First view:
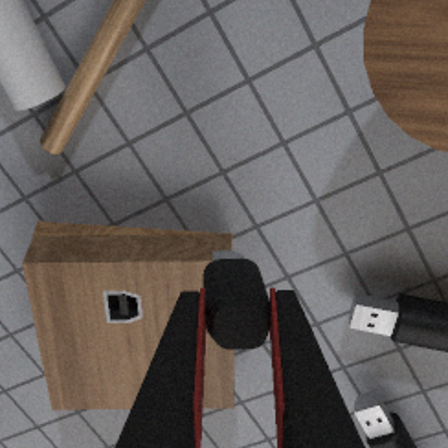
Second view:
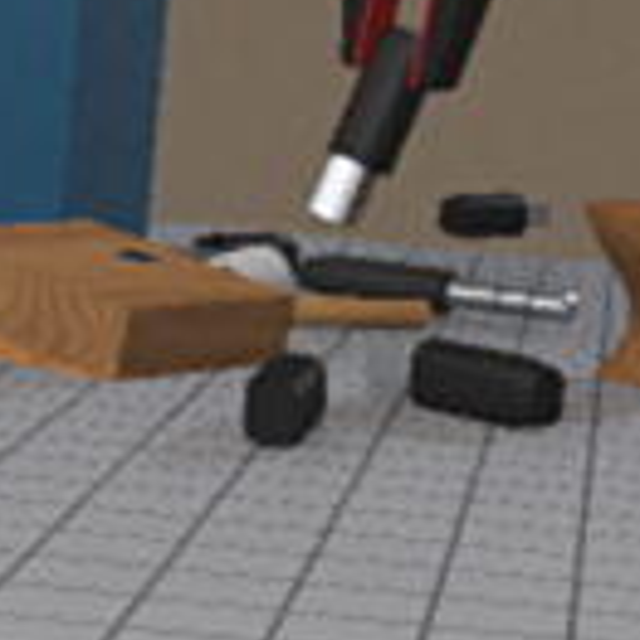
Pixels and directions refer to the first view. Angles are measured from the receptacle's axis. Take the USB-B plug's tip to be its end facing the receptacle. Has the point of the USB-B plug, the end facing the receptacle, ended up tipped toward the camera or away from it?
Away from it
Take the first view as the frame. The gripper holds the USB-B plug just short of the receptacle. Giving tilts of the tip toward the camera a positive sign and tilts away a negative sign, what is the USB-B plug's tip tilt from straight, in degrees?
-16°
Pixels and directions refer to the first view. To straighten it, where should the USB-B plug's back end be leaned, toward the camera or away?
It should be leaned away from the camera.
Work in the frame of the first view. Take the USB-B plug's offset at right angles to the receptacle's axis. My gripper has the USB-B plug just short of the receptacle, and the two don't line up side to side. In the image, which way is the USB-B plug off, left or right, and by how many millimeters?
Right, 25 mm
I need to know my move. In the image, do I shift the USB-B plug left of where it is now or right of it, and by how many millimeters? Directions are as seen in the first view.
Left of it, 25 mm
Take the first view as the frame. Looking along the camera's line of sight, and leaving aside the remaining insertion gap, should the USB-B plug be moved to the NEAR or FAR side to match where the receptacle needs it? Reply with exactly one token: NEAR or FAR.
FAR
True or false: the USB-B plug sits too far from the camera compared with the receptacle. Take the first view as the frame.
False
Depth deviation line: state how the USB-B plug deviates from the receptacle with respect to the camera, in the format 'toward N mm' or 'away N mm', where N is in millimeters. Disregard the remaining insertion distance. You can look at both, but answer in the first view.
toward 26 mm
